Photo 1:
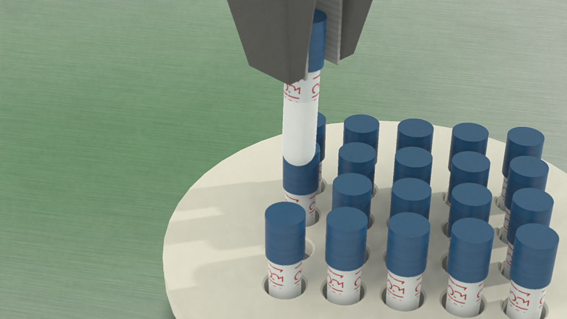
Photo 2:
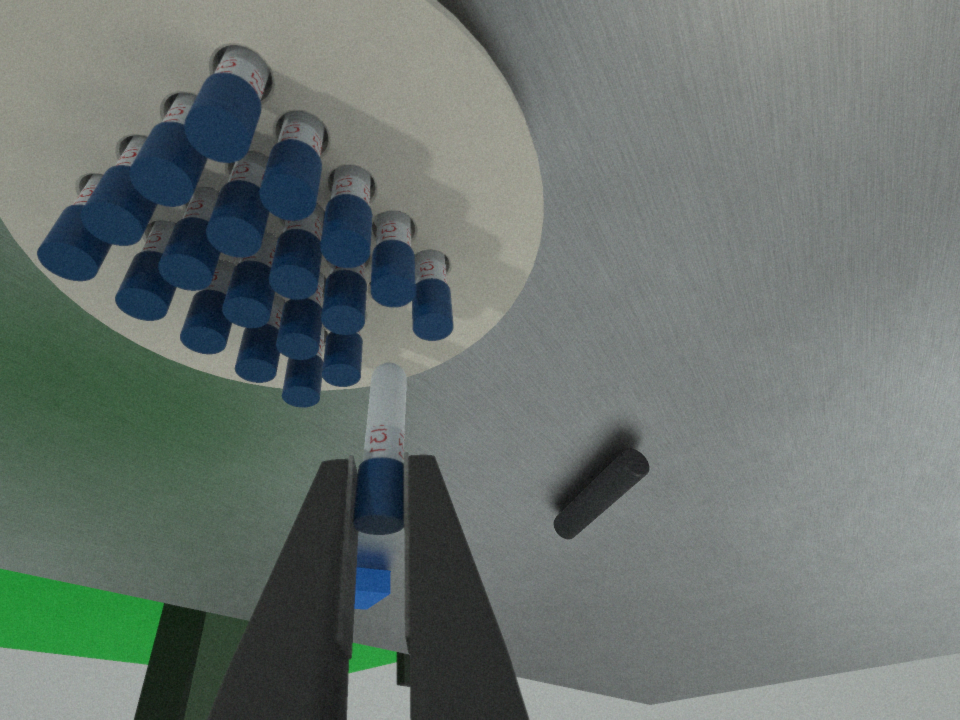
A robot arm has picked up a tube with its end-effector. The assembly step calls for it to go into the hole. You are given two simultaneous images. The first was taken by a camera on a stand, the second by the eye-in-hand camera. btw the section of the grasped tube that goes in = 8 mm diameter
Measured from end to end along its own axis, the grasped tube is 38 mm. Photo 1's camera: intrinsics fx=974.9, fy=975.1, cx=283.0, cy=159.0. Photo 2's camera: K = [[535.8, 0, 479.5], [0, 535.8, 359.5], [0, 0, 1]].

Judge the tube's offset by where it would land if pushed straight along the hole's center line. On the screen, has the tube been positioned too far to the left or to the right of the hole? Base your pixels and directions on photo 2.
It has been positioned too far to the right.
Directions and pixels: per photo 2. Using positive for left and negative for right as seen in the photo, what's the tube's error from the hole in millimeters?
-1 mm
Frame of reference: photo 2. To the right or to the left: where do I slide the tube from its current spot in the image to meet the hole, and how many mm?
To the left, 1 mm
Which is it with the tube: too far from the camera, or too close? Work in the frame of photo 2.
Too close to the camera, 3 mm.
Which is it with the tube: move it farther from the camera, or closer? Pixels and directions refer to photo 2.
Move it farther from the camera, 3 mm.
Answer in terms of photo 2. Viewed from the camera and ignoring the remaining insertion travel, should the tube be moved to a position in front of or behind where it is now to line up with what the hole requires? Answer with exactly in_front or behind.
behind
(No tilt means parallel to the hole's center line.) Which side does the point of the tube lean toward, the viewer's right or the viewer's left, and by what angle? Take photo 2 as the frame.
The viewer's right, 3°
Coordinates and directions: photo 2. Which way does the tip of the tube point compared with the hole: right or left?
Right
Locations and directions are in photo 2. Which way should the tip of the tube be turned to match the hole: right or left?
Left
